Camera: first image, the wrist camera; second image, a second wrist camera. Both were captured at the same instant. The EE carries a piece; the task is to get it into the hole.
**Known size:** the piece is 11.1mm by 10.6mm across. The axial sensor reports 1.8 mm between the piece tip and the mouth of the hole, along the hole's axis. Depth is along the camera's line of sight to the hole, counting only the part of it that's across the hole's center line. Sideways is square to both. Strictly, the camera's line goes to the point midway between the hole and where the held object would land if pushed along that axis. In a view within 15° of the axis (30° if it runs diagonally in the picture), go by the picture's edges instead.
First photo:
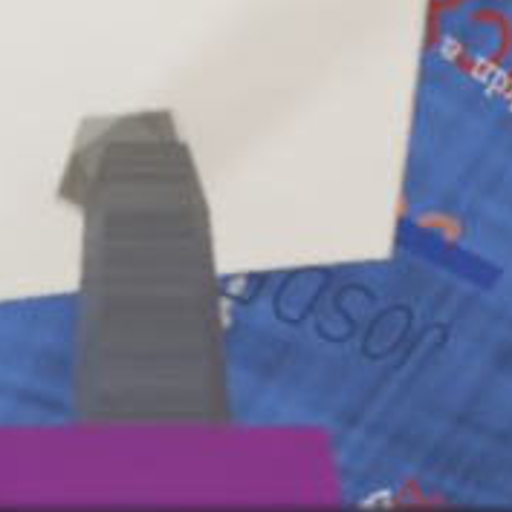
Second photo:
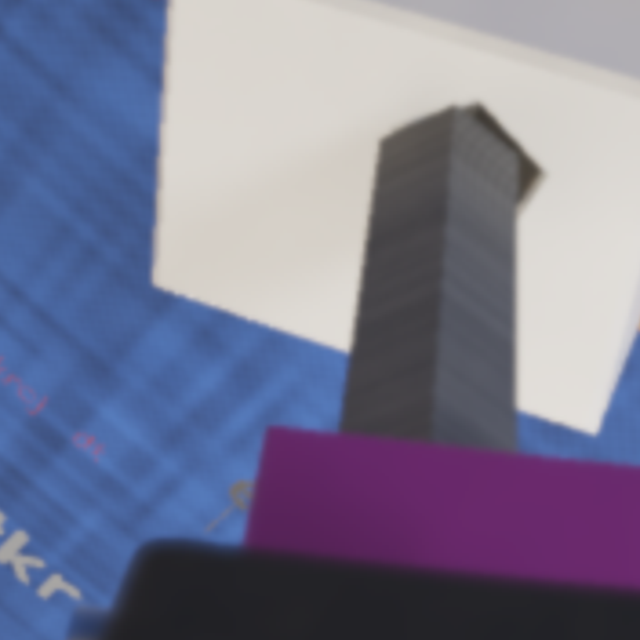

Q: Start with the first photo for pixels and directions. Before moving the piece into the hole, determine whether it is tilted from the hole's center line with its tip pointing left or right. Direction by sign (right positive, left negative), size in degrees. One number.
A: 16

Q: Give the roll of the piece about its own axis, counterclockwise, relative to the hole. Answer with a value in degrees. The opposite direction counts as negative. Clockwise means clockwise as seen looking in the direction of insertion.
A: 2

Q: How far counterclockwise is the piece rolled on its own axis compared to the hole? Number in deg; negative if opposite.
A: 2

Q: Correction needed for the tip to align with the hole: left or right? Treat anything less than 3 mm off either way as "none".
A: none

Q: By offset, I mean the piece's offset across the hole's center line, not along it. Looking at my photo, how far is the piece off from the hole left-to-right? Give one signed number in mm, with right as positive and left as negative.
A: +1 mm

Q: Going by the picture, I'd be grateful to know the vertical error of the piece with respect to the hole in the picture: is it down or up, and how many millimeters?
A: Down, 1 mm

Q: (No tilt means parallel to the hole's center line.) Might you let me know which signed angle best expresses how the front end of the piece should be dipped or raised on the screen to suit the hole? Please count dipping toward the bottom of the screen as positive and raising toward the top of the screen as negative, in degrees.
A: +2°

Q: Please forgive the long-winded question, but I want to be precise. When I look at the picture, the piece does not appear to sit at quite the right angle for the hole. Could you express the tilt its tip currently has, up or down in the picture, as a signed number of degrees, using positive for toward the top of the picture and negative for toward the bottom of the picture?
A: +2°
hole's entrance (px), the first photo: [128, 171]
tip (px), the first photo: [147, 190]
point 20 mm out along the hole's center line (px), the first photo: [202, 279]
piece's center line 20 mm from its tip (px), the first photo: [149, 314]
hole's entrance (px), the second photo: [465, 171]
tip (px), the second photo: [446, 165]
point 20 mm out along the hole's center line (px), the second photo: [378, 311]
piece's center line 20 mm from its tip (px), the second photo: [435, 316]
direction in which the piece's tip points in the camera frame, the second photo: [0.01, -0.53, 0.85]
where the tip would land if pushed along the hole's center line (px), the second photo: [453, 155]
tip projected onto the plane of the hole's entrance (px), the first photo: [141, 181]

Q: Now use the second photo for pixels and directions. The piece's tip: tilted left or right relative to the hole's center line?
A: left

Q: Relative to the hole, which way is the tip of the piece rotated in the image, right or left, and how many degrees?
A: Left, 15 degrees
